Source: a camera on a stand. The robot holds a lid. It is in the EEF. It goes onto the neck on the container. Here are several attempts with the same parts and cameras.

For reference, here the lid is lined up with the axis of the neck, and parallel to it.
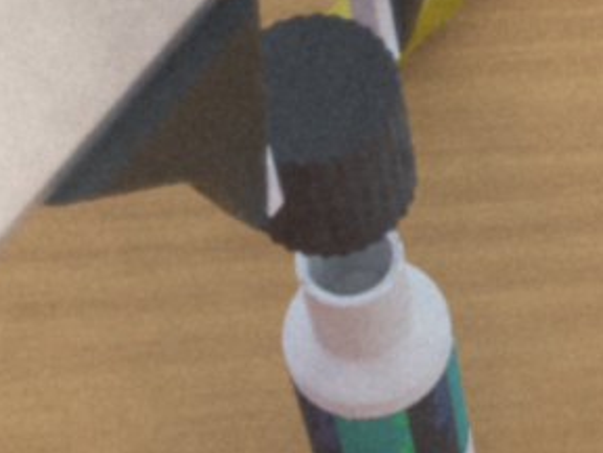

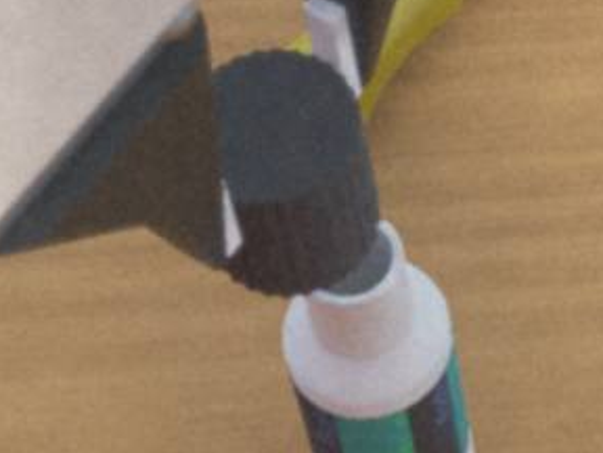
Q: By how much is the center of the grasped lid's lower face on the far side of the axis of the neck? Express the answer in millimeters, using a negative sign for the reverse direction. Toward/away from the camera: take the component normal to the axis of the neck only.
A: -4.7
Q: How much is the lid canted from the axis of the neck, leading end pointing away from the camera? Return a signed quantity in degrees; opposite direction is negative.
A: 0
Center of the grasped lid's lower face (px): (293, 220)
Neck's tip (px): (349, 257)
